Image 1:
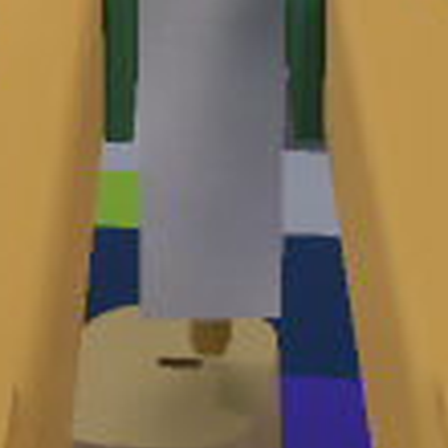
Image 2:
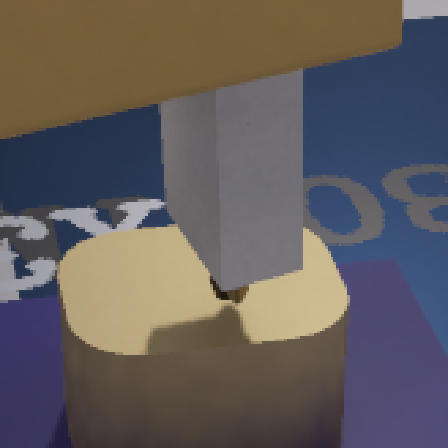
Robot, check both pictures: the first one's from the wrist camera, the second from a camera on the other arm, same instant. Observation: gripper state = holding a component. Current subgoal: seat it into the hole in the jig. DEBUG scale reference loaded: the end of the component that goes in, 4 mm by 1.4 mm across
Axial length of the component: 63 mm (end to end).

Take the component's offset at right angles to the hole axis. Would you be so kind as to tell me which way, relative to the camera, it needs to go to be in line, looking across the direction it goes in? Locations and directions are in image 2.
Away from the camera
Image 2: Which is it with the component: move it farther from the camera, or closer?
Move it farther from the camera, 2.6 mm.
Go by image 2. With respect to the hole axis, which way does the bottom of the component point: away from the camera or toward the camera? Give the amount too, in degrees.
away, 3 degrees
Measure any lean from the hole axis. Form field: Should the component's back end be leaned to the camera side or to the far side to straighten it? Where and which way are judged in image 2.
The back end should be leaned 3° to the far side.
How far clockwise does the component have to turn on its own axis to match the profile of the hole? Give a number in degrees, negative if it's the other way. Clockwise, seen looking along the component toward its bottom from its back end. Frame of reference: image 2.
11
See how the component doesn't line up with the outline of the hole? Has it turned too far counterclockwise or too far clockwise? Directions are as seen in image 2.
counterclockwise
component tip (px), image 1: (210, 353)
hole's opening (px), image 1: (179, 363)
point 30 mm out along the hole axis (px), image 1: (163, 46)
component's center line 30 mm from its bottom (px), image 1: (211, 42)
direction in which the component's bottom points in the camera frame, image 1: [0.00, 0.96, 0.28]
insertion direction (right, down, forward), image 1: [0.04, 0.97, 0.23]
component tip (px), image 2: (234, 295)
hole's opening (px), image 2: (222, 286)
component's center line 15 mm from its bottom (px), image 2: (229, 138)
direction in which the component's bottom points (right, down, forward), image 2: [0.04, 0.84, 0.54]
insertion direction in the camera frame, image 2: [0.01, 0.87, 0.49]
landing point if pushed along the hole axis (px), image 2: (234, 304)
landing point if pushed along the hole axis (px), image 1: (211, 362)
